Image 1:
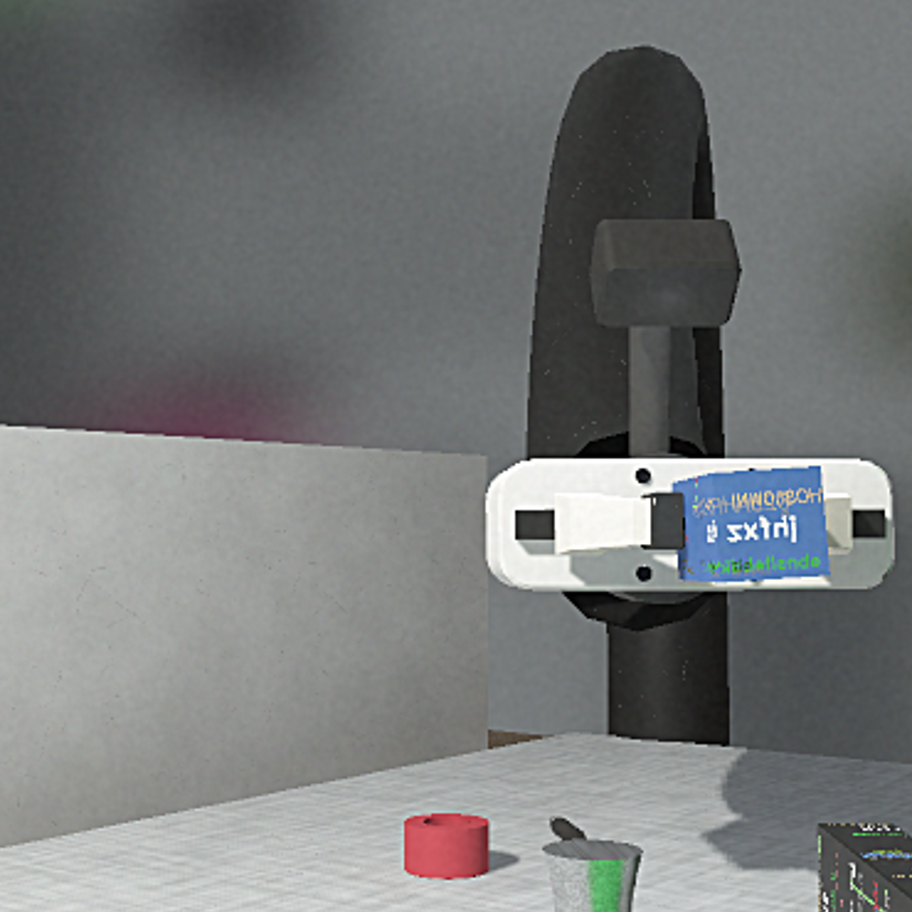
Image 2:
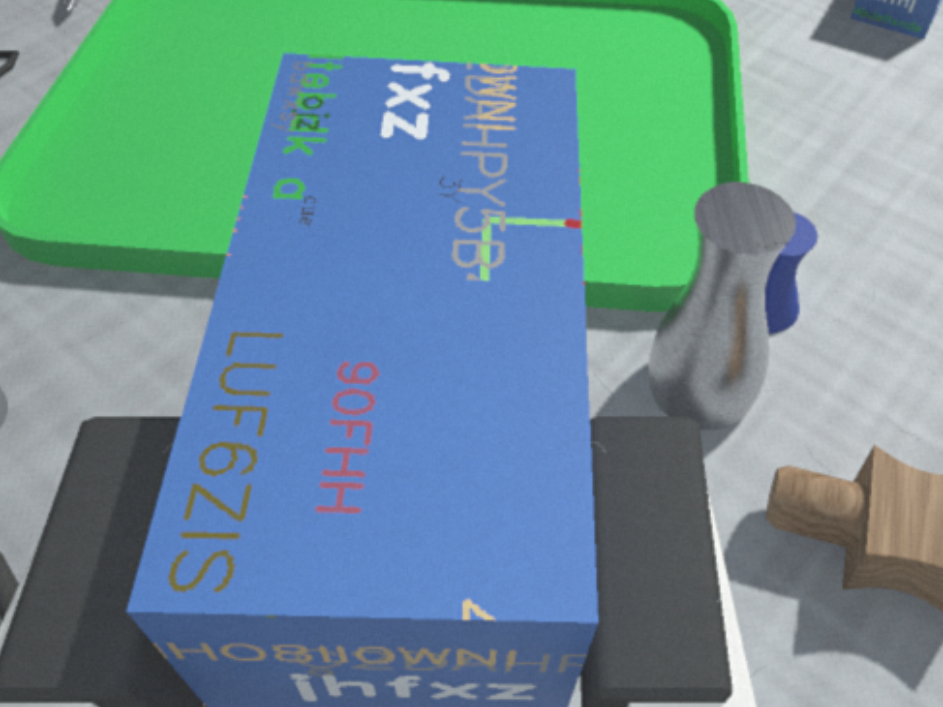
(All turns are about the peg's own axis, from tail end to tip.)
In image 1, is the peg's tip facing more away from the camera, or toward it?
Toward

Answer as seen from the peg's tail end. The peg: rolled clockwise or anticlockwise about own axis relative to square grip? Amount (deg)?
Clockwise, 4°
